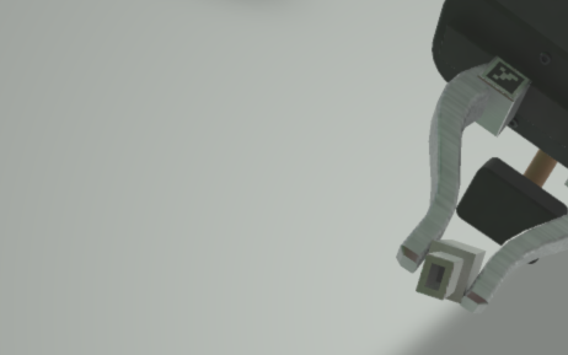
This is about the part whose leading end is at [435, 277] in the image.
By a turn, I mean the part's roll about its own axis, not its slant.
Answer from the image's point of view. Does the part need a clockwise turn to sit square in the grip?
Yes

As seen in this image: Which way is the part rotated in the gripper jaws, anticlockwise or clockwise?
Anticlockwise

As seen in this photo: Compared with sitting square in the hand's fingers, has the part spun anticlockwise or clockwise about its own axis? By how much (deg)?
Anticlockwise, 16°
